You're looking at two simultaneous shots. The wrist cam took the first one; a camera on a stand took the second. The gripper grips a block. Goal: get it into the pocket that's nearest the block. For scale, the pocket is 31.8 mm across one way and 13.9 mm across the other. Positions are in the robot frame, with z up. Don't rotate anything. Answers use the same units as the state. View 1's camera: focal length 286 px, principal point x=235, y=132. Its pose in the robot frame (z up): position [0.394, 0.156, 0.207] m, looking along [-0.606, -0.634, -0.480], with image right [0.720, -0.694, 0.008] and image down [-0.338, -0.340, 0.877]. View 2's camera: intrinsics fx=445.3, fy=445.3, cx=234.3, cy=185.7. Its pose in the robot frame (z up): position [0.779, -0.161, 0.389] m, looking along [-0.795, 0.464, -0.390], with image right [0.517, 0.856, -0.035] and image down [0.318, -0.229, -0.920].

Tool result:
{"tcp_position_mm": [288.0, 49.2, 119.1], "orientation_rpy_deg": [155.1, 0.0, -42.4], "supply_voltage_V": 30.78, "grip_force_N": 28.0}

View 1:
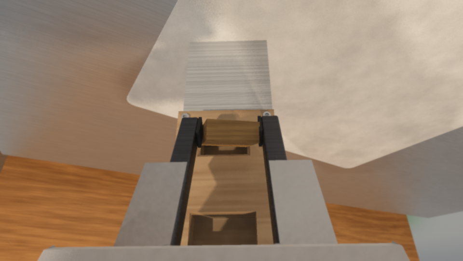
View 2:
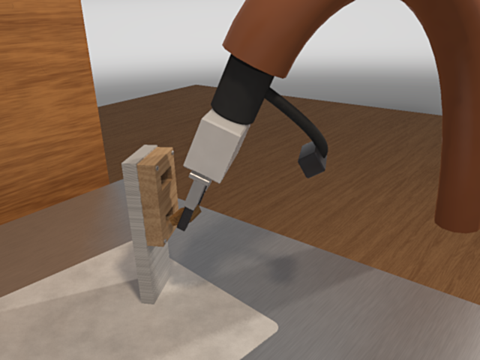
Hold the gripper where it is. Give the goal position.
[288.0, 49.2, 119.1]
